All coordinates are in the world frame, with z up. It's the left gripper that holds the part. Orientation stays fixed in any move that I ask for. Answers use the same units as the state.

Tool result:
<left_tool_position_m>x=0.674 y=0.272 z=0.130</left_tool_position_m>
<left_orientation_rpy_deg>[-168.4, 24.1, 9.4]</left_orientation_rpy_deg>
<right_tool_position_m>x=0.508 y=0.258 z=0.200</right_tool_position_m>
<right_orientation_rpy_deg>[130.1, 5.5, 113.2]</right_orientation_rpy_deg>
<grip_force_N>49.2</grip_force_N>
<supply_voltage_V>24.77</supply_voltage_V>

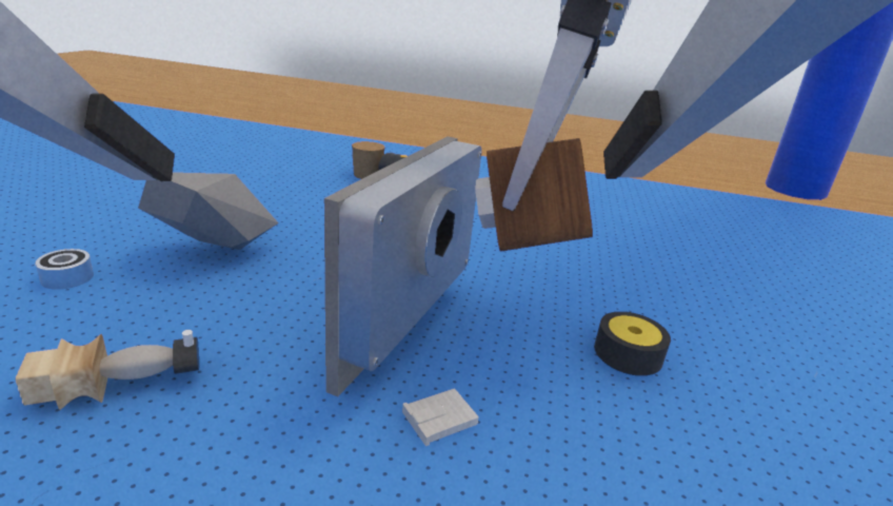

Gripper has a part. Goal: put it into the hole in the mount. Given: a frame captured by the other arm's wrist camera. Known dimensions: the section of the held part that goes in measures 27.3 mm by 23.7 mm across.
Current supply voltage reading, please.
24.77 V
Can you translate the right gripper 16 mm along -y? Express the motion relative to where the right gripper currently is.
x=0.000 y=-0.016 z=0.000
